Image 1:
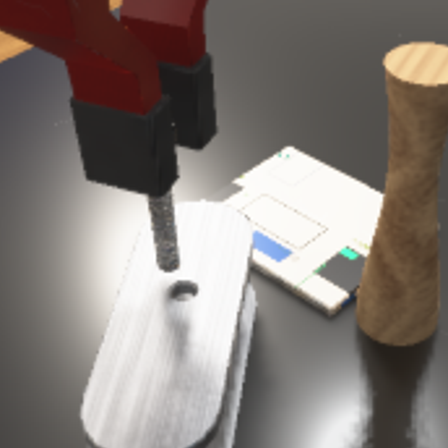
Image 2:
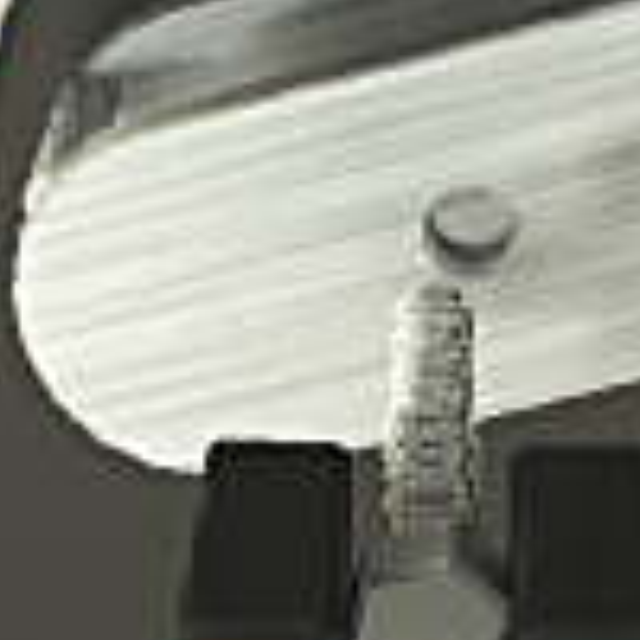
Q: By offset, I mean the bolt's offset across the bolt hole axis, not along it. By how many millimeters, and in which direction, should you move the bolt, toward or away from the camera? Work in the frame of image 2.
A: 5.0 mm toward the camera
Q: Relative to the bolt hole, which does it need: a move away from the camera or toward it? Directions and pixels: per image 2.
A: toward
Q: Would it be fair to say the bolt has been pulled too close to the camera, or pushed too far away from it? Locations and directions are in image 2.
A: pushed
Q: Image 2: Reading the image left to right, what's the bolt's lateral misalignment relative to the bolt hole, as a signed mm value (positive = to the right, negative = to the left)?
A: -3.0 mm
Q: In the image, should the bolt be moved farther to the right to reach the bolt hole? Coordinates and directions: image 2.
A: Yes
